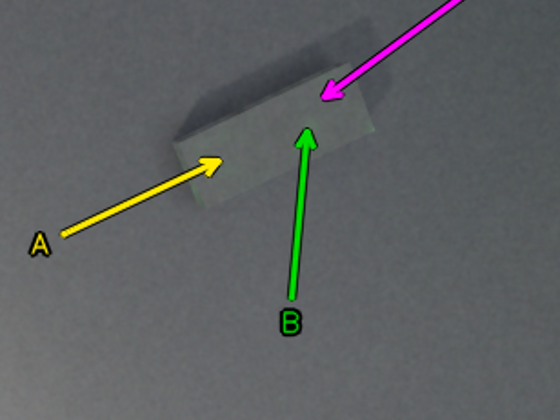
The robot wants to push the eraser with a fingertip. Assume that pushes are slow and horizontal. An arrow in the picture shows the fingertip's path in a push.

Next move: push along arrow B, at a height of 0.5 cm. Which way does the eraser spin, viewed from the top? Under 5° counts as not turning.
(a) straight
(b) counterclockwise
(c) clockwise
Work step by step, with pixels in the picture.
The push goes from (291, 298) to (307, 131).
In the picture, it goes mostly up.
The center of mass is at (270, 136).
The push's line passes right of the center of mass.
Pushing up, right of the center of mass, turns it counterclockwise.
Answer: b
